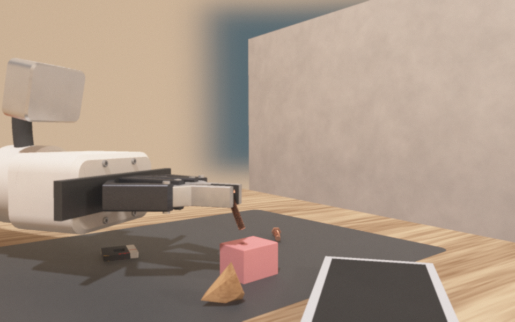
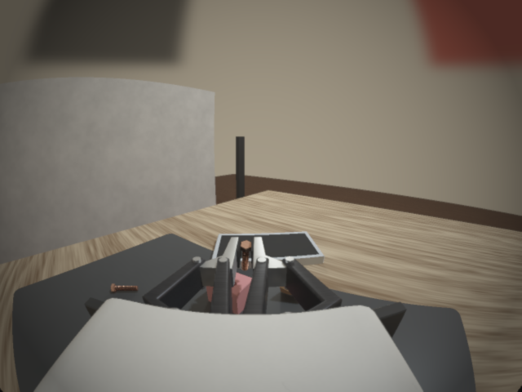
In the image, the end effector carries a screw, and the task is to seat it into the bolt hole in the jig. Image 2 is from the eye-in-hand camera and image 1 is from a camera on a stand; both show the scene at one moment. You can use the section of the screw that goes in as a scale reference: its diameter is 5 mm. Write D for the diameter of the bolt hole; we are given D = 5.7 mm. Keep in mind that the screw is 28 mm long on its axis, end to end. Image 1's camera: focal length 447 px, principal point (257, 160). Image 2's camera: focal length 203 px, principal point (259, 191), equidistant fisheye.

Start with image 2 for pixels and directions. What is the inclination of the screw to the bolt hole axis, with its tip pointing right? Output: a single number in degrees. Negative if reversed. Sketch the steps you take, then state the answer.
Tip at (244, 268)
20 mm back along its center line: (245, 252)
If it were straight, that would be at (244, 246)
The difference has a component of 1.1 px right
At about 1.38 px/mm, that's 1.1 / 1.38 = 0.8 mm
Its upper end leans asin(0.8 / 20) = 2° that way, so its tip points left
Final answer: -2
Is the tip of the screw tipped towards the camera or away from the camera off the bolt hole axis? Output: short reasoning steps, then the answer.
Tip at (244, 268)
20 mm back along its center line: (245, 252)
If it were straight, that would be at (244, 246)
The difference has a component of 4.5 px towards the camera
At about 0.65 px/mm, that's 4.5 / 0.65 = 6.9 mm
Its upper end leans asin(6.9 / 20) = 20° that way, so its tip points away from the camera
Final answer: Away
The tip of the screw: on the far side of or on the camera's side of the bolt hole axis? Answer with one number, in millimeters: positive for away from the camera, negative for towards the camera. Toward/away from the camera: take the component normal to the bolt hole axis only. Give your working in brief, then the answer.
Image 2: tip at (244, 268), bolt hole at (233, 283)
Image 1: tip at (242, 228), bolt hole at (240, 243)
Let g be the gap along the axis, d the offset away from image 2's camera, and s the offset to the right in image 2
s ≈ 9.6 mm
In image 2 it looks 11.5 mm out along the axis: 0.79 g + 0.62 d - 0.02 s = 11.5
In image 1 it looks 1.0 mm across the axis (right is positive): 0.97 d - 0.24 s = 1.0
Solving: g = 12.1 mm, d = 3.4 mm
Final answer: 3.4
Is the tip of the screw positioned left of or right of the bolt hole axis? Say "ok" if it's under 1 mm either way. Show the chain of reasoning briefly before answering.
Tip at (244, 268), bolt hole at (233, 283)
Gap along the axis ≈ 12.3 mm
Pushed straight in, it lands at (245, 280)
Its miss has a component of 12.0 px right
Scale that way ≈ 1.25 px/mm
Offset = 12.0 / 1.25 = 9.6 mm
Final answer: Right
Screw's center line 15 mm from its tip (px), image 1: (234, 207)
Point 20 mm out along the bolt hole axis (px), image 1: (240, 214)
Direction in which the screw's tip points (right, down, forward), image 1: [0.35, 0.94, 0.03]
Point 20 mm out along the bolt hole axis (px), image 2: (231, 263)
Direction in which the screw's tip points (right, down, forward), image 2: [-0.09, 0.84, 0.53]
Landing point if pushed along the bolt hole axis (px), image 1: (242, 247)
